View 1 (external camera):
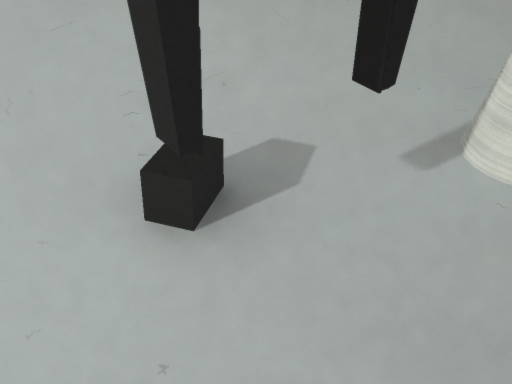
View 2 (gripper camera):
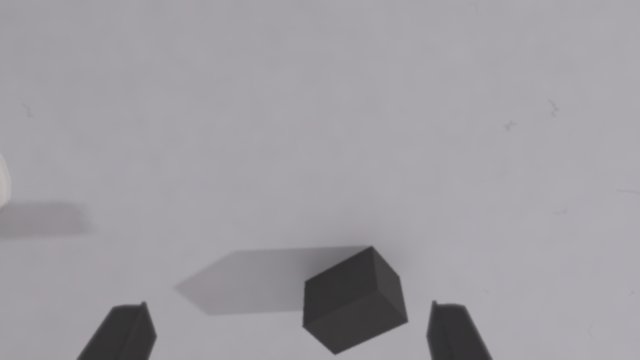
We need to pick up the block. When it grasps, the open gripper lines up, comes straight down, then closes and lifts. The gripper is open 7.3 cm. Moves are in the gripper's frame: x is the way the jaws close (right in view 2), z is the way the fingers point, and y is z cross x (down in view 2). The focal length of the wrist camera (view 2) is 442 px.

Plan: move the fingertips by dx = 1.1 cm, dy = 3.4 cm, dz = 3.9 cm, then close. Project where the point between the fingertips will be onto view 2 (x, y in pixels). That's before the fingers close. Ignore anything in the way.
(330, 298)

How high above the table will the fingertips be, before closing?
1.0 cm

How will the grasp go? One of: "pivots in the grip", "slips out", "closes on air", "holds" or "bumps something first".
holds
